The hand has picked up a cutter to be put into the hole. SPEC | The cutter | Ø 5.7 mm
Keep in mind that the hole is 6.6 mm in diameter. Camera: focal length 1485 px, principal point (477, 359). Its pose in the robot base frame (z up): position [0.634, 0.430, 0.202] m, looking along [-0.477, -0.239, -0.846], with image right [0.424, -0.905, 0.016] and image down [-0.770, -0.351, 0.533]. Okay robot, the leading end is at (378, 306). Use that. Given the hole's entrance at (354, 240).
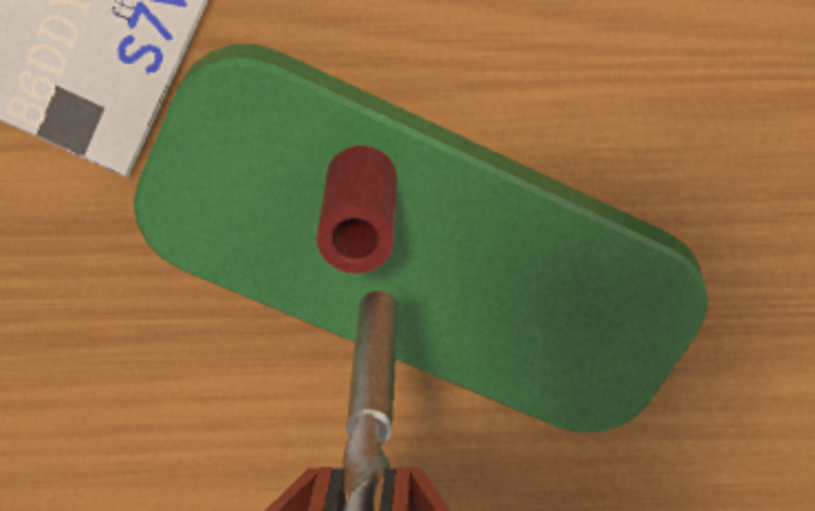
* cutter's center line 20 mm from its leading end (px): (372, 383)
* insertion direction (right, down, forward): [-0.02, -0.53, 0.85]
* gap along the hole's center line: 9 mm
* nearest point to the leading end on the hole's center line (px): (351, 269)
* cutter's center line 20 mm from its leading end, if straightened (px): (372, 383)
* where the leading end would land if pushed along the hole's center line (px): (381, 276)
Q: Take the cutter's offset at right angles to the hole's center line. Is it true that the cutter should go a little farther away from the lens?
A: No
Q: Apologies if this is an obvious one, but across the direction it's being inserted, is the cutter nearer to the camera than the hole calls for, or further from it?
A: further
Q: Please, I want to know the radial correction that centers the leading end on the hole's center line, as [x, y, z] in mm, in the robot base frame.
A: [3.9, 5.8, 0.0]
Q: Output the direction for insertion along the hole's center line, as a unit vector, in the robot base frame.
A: [0.00, 0.00, -1.00]
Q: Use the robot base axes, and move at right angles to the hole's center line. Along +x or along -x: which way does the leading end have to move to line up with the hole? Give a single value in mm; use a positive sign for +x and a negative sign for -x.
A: 4
